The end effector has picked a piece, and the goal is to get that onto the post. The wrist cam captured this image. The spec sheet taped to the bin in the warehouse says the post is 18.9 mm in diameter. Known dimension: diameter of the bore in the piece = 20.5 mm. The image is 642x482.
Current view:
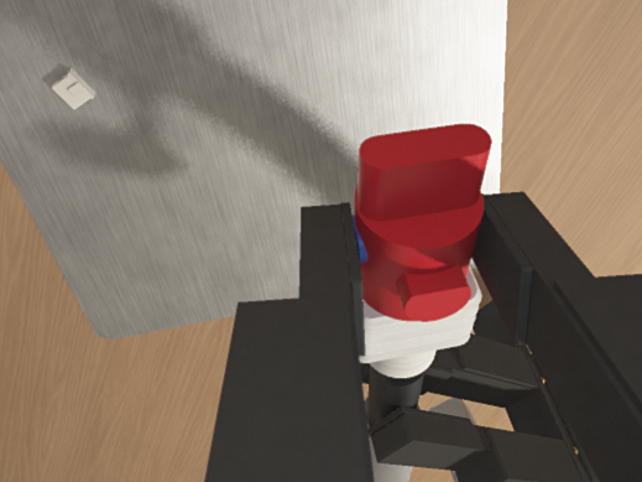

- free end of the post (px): [398, 360]
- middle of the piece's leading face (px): [398, 344]
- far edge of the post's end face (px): [401, 336]
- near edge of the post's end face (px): [394, 385]
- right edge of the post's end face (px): [425, 364]
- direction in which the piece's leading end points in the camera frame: [0.01, 0.65, 0.76]
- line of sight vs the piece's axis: 30.0°
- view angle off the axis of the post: 28.8°
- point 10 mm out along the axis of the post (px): [400, 345]
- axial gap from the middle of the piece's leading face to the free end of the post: 11 mm
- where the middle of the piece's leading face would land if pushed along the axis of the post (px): [396, 360]

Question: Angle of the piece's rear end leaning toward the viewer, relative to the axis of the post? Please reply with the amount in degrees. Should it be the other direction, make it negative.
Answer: 0.3
